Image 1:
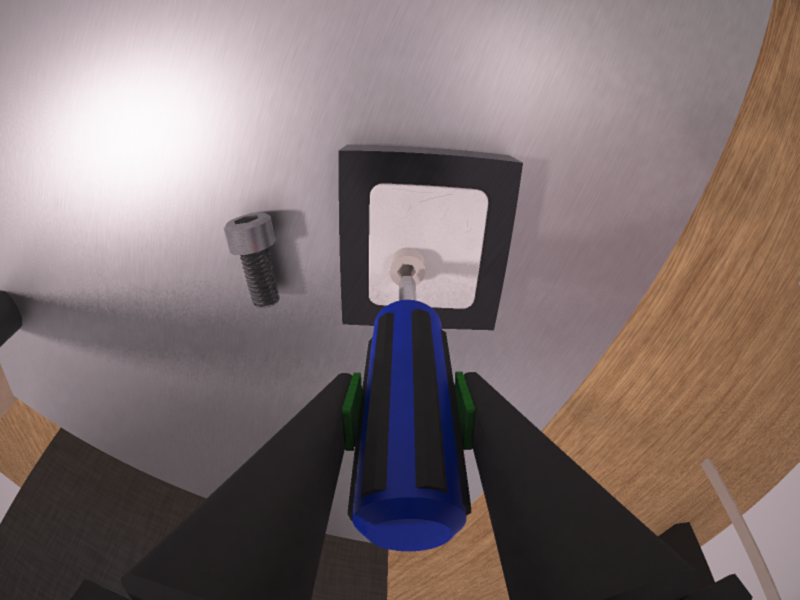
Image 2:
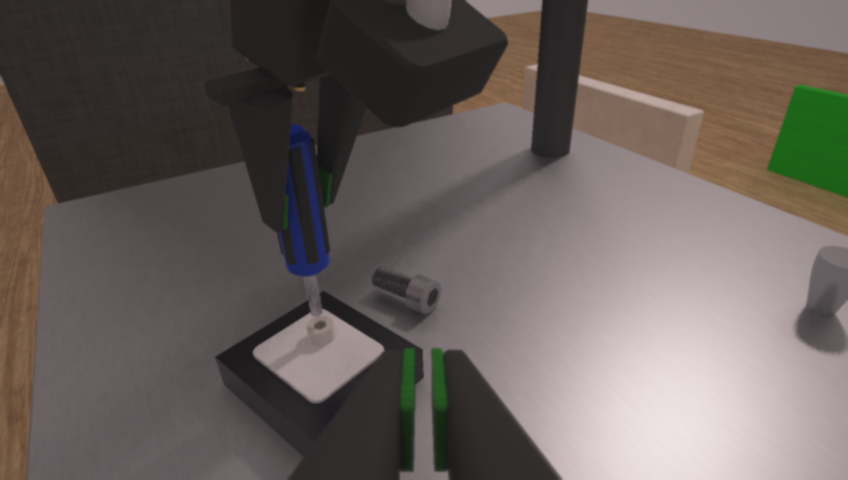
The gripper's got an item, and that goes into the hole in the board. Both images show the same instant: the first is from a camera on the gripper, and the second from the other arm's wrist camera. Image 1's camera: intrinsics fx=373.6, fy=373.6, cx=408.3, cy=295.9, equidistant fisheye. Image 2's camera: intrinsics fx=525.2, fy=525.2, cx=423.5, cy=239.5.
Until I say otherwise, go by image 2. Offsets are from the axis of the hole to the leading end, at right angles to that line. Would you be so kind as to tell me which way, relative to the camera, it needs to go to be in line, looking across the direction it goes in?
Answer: Toward the camera
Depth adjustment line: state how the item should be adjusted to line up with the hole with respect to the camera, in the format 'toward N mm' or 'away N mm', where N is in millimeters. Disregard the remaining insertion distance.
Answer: toward 1 mm
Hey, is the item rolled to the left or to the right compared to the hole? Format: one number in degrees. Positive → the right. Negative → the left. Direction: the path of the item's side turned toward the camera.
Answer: 3
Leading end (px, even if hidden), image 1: (407, 282)
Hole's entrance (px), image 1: (407, 272)
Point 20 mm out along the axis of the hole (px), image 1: (407, 294)
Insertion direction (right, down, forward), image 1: [-0.01, -0.49, 0.87]
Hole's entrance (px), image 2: (319, 324)
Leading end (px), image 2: (316, 313)
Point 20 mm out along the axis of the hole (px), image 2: (314, 296)
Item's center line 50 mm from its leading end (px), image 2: (303, 237)
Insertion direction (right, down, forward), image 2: [0.03, 0.85, 0.53]
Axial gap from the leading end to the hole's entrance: 8 mm
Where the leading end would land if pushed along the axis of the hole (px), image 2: (318, 323)
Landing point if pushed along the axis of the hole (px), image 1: (407, 274)
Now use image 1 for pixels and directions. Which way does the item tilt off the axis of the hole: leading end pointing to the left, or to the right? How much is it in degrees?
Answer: 0 degrees
